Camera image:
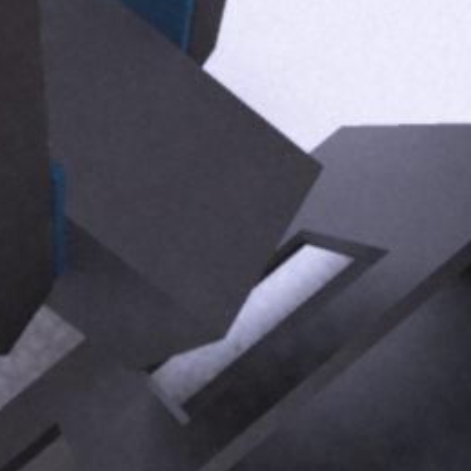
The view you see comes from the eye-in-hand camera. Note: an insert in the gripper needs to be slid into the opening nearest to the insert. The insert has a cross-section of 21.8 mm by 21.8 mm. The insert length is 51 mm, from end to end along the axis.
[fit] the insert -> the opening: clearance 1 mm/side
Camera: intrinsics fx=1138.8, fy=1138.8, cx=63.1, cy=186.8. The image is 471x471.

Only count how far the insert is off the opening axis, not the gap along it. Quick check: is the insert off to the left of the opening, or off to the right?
It's off to the right.

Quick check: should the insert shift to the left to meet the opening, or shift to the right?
It should shift to the left.

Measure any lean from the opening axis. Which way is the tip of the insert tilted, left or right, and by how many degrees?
Right, 13 degrees
